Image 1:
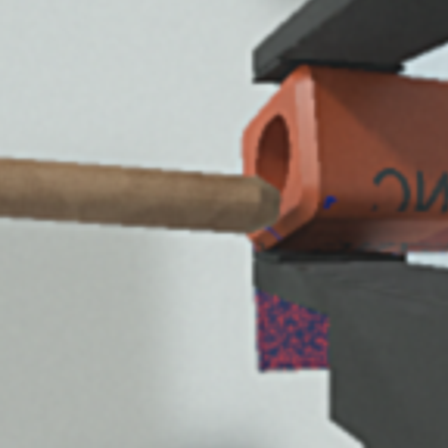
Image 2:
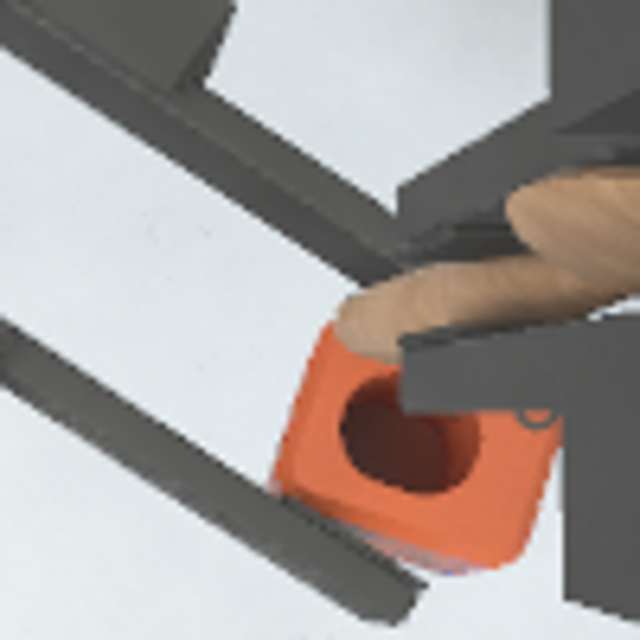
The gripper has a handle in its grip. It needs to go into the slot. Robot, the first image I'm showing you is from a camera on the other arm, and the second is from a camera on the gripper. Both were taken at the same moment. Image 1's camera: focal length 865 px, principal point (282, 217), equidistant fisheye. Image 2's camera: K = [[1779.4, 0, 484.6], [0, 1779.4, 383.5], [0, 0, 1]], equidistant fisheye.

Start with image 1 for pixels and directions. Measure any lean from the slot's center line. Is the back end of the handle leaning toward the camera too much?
No
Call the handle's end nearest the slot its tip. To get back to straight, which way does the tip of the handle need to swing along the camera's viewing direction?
Away from the camera
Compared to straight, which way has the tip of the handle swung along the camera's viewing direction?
Toward the camera
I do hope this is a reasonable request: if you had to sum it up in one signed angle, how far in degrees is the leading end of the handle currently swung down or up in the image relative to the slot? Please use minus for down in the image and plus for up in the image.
-2°
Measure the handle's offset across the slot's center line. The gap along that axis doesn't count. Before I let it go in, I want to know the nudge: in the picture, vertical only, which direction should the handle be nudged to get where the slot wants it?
Up
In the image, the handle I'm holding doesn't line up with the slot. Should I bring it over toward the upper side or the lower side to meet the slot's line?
upper
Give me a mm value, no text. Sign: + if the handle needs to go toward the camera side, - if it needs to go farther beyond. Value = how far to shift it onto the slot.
-12
